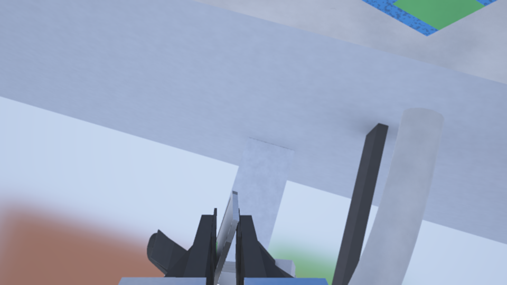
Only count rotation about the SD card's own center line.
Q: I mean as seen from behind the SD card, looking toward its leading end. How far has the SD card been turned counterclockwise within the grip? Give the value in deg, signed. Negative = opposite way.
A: -17
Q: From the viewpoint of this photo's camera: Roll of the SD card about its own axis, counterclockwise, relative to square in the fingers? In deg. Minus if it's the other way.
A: -17
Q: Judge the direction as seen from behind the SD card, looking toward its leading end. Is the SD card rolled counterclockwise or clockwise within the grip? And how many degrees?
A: Clockwise, 17 degrees
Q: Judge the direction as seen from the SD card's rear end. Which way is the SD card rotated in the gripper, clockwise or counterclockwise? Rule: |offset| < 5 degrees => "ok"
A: Clockwise
